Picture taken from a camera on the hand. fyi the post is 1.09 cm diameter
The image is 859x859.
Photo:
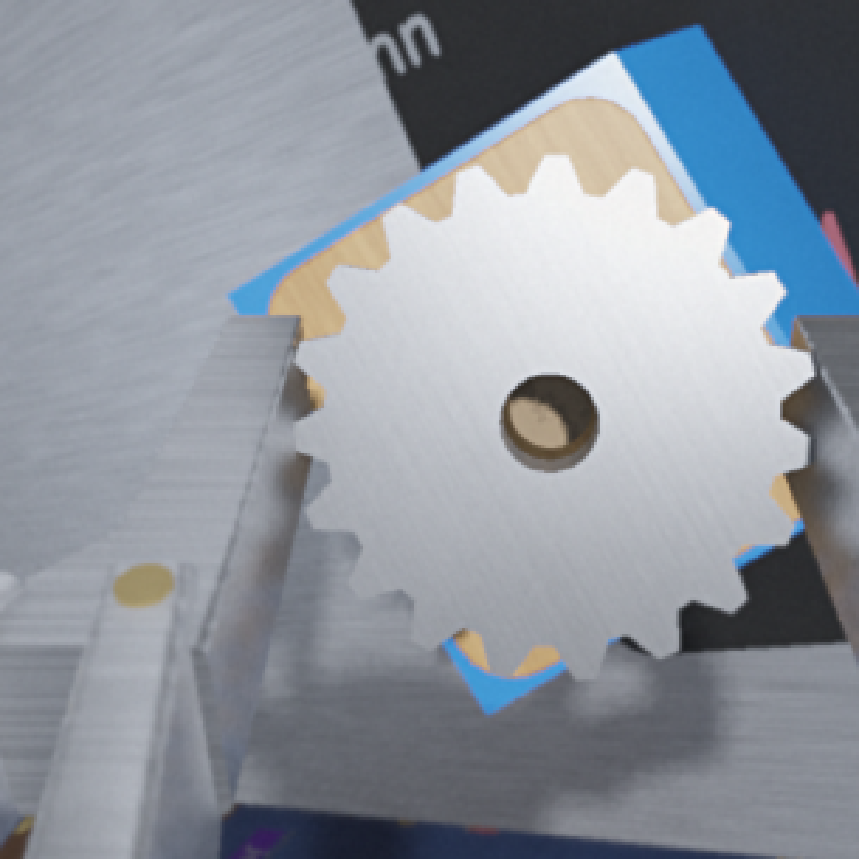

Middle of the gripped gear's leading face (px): (549, 413)
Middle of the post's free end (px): (551, 405)
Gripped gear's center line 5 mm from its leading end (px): (549, 418)
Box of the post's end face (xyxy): [509, 363, 593, 447]
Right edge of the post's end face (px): (593, 405)
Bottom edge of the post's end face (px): (551, 447)
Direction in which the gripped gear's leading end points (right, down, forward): [0.06, -0.07, 1.00]

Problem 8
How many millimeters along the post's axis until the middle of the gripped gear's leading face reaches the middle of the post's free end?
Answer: Hard to tell from nearly end-on: probably 0 to 15 mm. A look from the side would help.
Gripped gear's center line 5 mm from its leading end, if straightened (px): (550, 418)
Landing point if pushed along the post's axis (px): (546, 401)

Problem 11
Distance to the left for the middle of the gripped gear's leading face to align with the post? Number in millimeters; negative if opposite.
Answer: -0.6
